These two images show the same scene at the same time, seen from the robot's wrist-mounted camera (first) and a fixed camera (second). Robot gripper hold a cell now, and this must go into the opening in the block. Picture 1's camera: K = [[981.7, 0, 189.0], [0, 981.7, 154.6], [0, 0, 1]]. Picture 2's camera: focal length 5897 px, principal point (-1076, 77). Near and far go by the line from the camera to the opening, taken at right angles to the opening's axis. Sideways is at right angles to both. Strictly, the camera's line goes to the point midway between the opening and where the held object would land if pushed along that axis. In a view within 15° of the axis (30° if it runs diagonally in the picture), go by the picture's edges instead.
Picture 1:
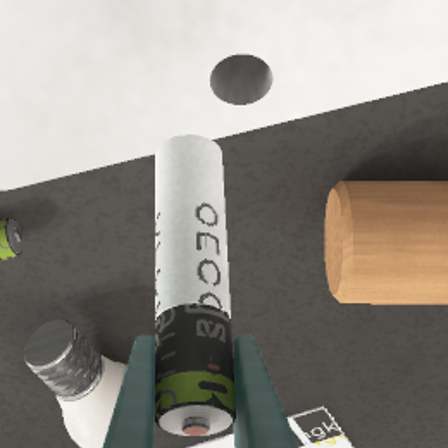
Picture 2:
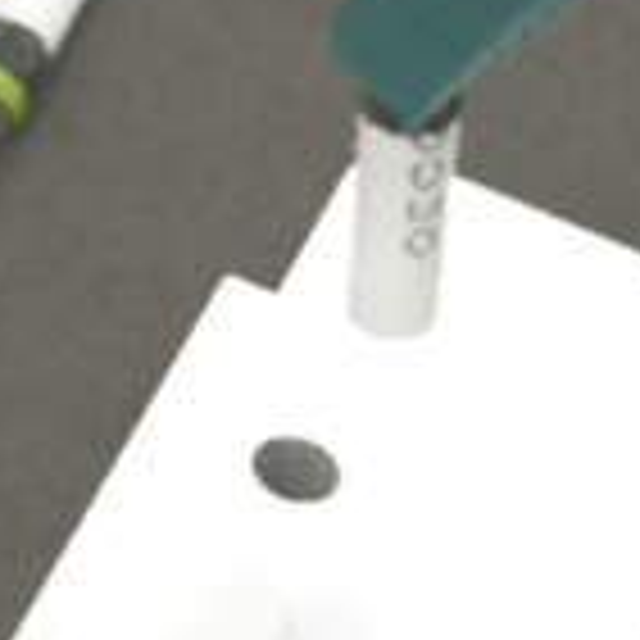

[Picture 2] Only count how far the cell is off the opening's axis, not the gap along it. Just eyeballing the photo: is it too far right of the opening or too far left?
It's too far right.

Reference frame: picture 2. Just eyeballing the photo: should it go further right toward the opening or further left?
It should go further left.

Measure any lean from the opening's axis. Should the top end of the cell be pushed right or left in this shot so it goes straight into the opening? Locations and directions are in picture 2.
Right.

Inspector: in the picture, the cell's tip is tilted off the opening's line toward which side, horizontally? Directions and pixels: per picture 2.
Right

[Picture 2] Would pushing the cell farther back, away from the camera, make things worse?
Yes

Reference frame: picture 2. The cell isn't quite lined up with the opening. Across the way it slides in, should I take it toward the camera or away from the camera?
toward

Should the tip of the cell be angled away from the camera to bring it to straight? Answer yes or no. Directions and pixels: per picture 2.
yes

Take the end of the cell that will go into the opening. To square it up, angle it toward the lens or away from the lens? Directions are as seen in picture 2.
Away from the lens

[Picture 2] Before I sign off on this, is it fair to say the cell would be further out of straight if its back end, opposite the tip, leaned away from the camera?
Yes
